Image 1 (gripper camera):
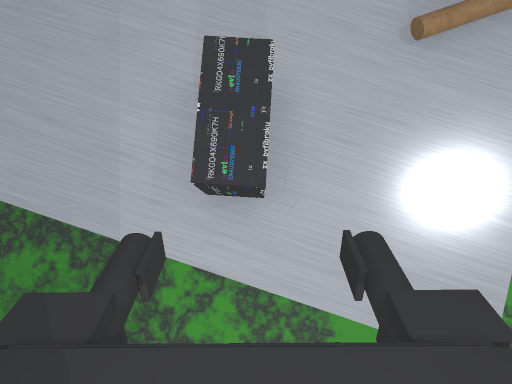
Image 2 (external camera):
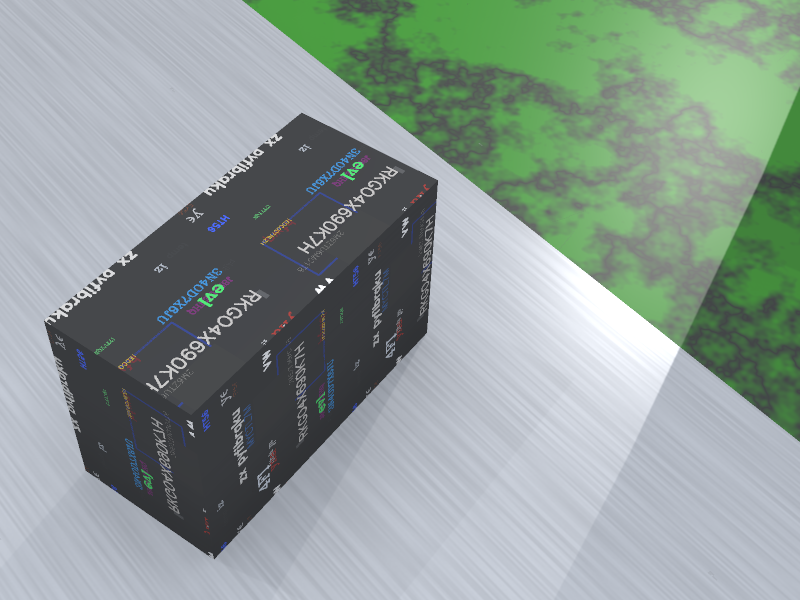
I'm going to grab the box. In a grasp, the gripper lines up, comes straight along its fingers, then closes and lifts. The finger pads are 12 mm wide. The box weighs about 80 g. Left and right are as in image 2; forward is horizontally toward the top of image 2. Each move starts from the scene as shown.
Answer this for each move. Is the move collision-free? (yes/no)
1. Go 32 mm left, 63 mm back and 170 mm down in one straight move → no
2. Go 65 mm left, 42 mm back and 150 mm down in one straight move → no
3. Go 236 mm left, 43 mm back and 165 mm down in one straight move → no
